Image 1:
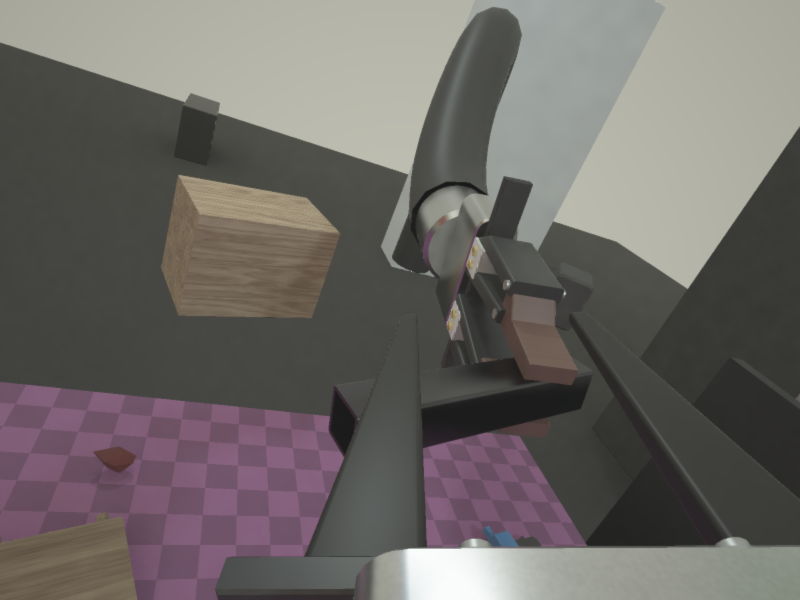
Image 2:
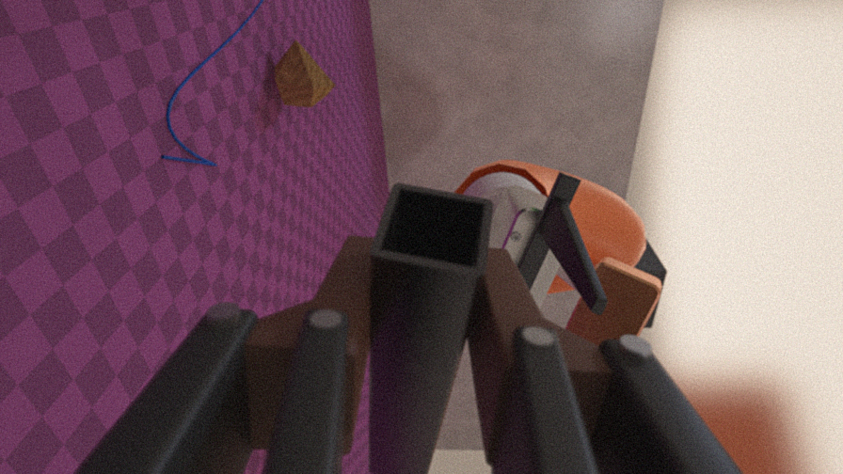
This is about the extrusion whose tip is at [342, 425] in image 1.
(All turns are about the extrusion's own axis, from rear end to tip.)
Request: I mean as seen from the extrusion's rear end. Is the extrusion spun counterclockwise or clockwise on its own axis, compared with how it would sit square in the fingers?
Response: Clockwise
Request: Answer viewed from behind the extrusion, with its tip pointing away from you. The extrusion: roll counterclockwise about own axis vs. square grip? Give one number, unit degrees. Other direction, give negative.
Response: -8
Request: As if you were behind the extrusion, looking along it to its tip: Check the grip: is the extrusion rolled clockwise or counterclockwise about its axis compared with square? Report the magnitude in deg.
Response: Clockwise, 8 degrees
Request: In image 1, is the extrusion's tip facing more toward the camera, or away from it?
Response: Toward
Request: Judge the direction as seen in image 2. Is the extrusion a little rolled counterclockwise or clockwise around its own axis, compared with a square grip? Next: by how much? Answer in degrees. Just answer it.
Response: Clockwise, 8 degrees
